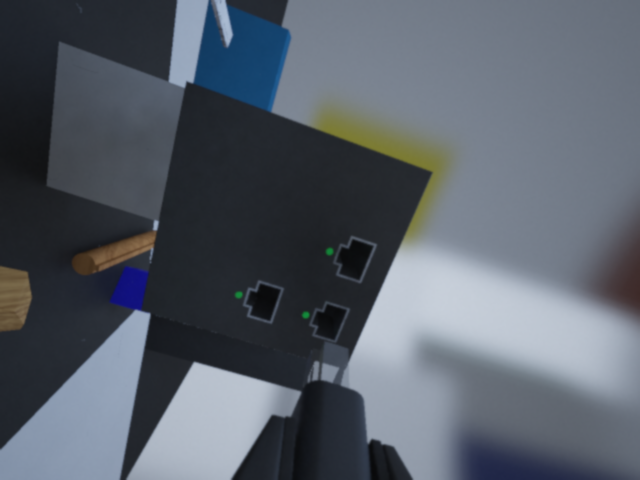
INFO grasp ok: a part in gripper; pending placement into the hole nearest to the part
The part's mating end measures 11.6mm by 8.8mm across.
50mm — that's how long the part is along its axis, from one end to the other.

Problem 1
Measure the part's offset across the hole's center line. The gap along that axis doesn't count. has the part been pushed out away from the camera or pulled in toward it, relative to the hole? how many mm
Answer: pushed out away from the camera, 1 mm
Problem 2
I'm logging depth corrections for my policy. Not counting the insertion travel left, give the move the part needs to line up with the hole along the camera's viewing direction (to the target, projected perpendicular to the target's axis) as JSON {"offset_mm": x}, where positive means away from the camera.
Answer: {"offset_mm": -1}
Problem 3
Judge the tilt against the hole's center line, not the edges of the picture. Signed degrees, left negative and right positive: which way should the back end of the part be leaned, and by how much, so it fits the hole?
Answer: +5°
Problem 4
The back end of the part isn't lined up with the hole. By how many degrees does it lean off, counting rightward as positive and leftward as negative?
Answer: -5°
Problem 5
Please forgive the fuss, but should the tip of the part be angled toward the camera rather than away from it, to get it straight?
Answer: No
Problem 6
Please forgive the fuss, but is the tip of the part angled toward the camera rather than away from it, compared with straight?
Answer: Yes
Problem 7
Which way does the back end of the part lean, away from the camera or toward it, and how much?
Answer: Away from the camera, 4 degrees.
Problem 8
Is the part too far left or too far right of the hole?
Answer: left
